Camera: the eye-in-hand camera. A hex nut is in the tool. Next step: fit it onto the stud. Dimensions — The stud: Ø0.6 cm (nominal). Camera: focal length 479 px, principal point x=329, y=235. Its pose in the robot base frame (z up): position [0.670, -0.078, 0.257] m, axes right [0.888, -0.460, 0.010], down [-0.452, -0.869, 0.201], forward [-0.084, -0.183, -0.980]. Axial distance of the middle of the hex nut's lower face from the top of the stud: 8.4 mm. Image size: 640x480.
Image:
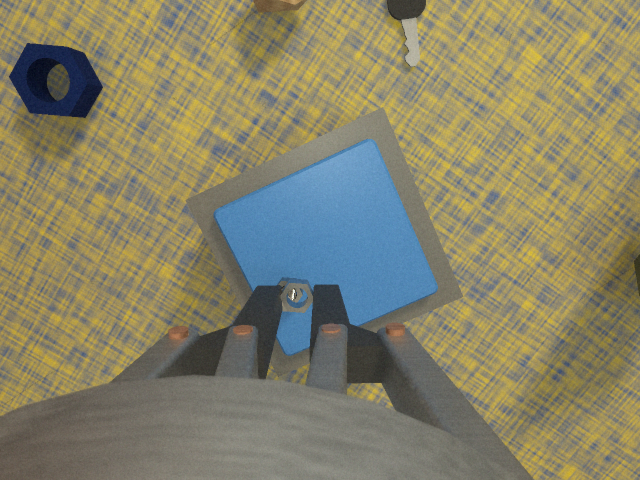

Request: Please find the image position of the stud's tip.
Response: x=285, y=304

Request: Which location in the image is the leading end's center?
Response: x=297, y=292

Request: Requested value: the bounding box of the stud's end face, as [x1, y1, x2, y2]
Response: [277, 296, 293, 311]

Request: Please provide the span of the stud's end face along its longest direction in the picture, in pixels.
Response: 17 px

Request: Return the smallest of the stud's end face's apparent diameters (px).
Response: 16 px

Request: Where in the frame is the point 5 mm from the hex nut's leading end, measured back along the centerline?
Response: x=297, y=297

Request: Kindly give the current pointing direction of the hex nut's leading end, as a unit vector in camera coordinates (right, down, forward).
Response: [-0.01, -0.20, 0.98]

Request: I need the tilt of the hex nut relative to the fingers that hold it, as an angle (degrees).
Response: 0 degrees

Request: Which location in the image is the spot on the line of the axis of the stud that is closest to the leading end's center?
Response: x=283, y=312

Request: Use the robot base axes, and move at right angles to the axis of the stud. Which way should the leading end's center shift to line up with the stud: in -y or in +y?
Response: -y

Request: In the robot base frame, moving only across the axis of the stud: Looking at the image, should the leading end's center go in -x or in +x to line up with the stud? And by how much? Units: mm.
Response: -x, 7.5 mm

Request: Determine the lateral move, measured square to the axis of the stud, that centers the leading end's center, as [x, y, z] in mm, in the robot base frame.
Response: [-7.5, -3.8, 0.0]

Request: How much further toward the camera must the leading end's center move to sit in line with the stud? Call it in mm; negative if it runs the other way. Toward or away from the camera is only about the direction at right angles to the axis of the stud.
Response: -7.7
